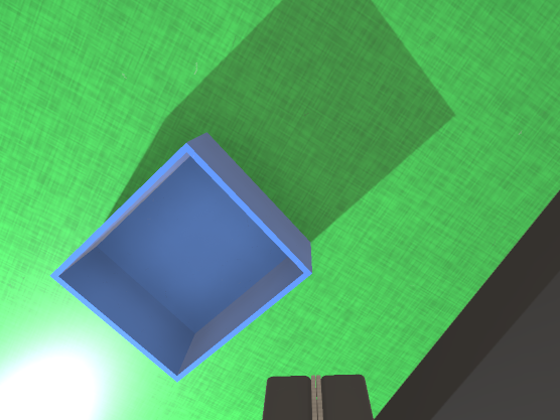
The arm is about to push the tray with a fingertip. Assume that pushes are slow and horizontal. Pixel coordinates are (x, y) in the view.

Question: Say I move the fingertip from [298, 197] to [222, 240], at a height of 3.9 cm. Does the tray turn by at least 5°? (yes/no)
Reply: no
